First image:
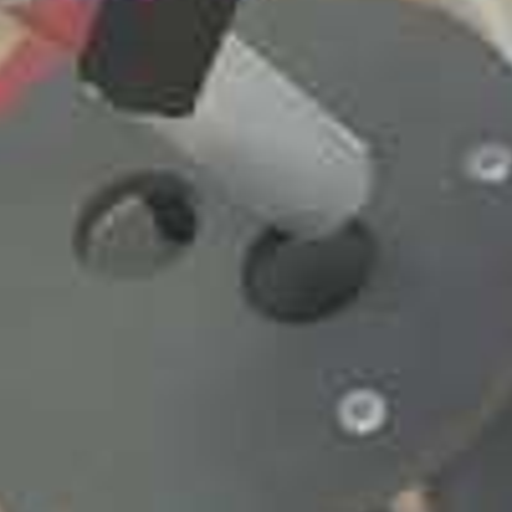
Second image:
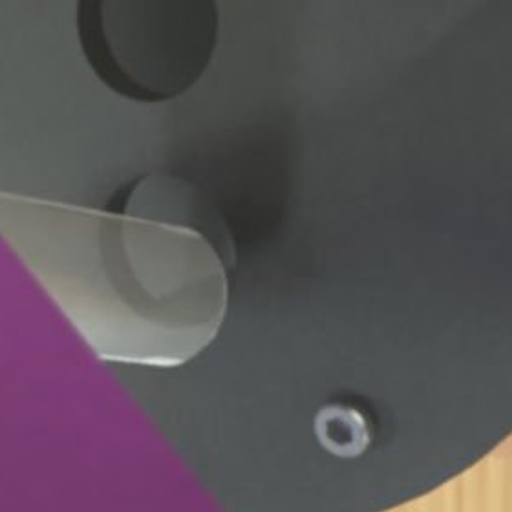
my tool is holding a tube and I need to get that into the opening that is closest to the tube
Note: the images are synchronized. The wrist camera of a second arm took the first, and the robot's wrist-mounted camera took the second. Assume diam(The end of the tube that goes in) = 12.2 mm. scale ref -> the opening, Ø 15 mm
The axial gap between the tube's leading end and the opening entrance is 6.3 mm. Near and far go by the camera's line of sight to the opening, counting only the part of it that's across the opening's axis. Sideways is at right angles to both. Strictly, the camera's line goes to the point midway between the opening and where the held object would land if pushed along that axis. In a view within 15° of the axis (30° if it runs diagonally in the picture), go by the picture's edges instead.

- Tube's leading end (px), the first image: (330,193)
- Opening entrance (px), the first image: (307,265)
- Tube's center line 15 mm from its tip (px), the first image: (239,119)
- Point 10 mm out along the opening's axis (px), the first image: (281,208)
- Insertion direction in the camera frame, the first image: [0.28, 0.65, 0.71]
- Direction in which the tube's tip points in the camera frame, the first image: [0.63, 0.53, 0.57]
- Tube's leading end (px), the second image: (177,296)
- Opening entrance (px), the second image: (164,251)
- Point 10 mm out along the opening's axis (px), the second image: (98,278)
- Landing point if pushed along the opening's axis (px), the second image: (217,278)
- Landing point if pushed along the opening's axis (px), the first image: (346,229)
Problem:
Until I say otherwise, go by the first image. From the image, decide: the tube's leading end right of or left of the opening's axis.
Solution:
Right
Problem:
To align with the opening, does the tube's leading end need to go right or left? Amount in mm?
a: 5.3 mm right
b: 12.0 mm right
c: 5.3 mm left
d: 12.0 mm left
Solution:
c
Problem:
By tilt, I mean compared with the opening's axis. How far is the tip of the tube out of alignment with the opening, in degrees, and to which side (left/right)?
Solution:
21 degrees, right
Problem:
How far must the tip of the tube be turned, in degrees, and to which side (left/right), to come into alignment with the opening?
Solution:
21 degrees, left
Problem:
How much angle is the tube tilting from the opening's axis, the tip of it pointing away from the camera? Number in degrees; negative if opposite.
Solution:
-8
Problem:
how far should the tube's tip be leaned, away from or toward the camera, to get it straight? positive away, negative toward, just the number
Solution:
+8°
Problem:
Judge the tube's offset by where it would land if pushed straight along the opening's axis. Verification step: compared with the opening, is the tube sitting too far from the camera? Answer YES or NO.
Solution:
YES
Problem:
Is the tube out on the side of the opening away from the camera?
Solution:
Yes
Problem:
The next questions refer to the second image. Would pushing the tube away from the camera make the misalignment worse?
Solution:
No
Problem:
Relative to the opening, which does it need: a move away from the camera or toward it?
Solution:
away
